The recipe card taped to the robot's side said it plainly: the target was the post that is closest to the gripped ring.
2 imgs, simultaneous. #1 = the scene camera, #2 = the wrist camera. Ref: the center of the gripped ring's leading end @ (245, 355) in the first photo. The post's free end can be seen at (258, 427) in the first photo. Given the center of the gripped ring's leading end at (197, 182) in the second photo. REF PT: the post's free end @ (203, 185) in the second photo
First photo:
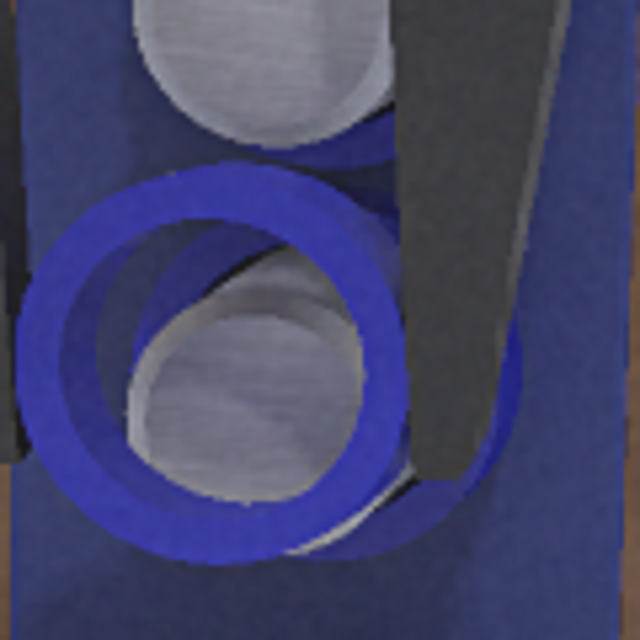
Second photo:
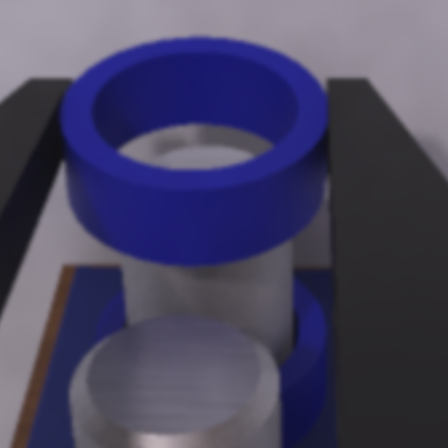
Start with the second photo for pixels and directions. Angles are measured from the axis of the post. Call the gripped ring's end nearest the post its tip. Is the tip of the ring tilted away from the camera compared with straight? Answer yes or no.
yes
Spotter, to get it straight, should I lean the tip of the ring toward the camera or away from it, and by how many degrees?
Toward the camera, 3.0°
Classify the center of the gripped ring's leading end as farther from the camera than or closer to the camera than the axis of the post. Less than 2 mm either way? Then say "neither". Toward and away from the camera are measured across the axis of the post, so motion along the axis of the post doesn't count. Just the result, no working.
Closer
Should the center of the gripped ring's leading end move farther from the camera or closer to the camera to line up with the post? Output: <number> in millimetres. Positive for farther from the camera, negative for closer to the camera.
6.1
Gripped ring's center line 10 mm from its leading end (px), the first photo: (212, 369)
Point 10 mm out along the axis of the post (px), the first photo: (229, 449)
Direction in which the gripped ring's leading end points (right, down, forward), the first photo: [-0.02, -0.17, 0.99]
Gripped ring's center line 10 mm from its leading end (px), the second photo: (195, 108)
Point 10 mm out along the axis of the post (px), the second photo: (199, 112)
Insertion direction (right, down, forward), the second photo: [0.01, 0.87, 0.50]
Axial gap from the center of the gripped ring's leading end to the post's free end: 4.8 mm
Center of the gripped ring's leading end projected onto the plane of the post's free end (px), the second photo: (199, 217)
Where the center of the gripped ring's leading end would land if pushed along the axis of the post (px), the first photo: (258, 345)
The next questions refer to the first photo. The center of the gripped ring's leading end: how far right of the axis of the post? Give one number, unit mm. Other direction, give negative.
0.4
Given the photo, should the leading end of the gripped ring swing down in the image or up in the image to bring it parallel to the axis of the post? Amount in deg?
2.9 degrees up
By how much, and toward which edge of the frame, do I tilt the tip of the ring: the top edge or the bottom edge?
2.9° toward the top edge
